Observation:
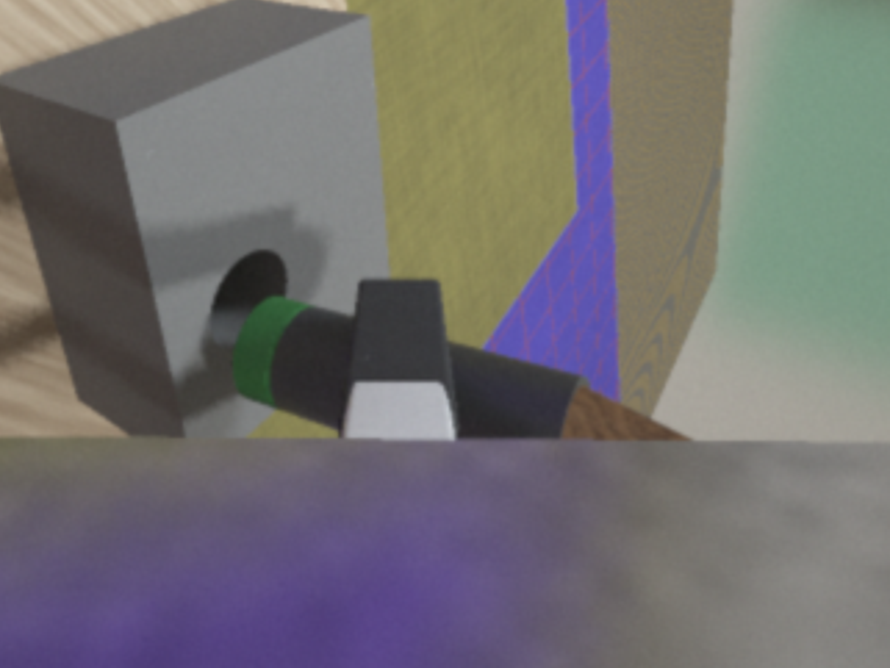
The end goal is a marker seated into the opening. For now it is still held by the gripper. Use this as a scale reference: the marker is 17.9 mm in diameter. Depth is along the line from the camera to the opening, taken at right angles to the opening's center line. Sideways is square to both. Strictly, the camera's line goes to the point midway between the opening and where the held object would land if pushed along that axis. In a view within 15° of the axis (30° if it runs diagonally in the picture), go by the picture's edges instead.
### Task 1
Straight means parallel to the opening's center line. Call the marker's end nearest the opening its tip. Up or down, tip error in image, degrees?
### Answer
Down 7.7°

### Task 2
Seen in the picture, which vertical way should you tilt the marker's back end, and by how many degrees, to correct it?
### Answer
Down, 7.7°

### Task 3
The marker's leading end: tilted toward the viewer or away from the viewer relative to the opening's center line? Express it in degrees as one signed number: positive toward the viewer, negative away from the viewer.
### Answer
2.5
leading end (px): [262, 346]
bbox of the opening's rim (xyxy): [209, 249, 287, 351]
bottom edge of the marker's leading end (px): [245, 391]
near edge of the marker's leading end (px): [238, 335]
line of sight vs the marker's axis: 55.2 degrees
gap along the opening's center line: 7.7 mm
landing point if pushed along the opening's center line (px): [232, 331]
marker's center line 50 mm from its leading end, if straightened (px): [513, 474]
